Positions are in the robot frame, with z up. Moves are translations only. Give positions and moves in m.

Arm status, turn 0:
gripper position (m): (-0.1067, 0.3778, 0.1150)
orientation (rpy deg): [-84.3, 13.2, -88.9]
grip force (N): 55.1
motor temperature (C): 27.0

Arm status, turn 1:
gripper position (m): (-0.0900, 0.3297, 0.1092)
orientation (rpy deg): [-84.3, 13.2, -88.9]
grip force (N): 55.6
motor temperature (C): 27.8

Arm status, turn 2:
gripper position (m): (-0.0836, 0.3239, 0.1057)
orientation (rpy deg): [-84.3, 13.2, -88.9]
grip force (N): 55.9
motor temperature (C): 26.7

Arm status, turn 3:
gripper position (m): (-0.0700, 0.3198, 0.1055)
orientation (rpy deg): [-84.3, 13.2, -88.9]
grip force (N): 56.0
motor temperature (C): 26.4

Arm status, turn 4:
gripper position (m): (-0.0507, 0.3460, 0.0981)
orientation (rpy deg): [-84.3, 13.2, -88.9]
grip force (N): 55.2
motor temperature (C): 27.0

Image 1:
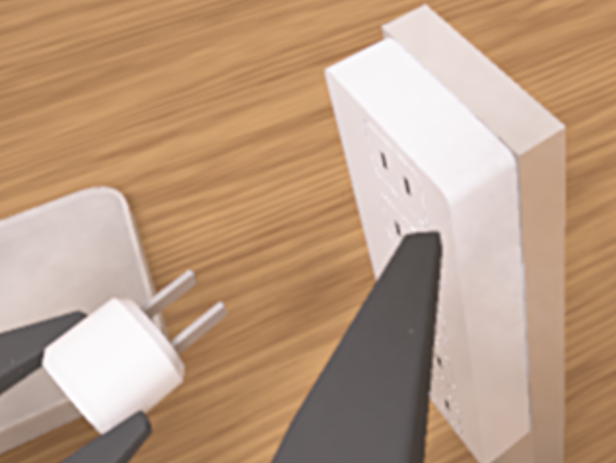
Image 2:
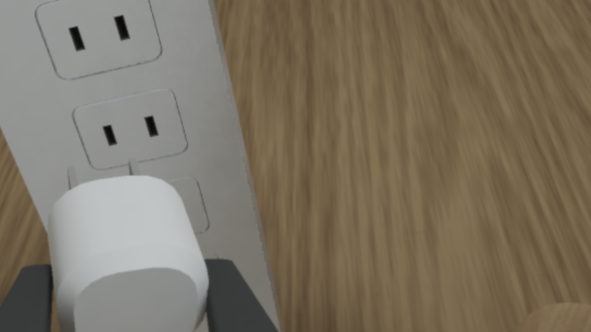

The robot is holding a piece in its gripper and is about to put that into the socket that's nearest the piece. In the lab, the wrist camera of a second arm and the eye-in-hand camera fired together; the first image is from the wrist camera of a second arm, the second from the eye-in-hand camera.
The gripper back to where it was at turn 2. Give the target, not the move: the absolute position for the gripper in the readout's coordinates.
(-0.0836, 0.3239, 0.1057)

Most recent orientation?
[-84.3, 13.2, -88.9]
